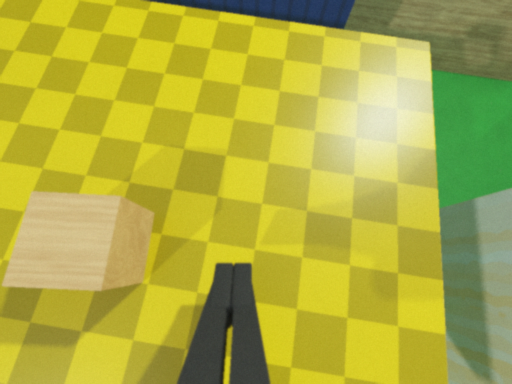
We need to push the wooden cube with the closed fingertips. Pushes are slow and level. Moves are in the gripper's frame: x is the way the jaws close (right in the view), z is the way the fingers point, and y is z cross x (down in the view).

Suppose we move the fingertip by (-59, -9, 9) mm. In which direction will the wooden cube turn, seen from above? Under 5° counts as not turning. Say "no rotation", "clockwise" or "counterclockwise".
no rotation

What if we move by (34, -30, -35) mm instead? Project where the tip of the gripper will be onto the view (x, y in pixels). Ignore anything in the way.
(342, 289)

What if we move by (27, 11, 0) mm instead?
(289, 289)

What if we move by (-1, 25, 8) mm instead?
(234, 294)

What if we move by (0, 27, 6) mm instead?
(236, 300)
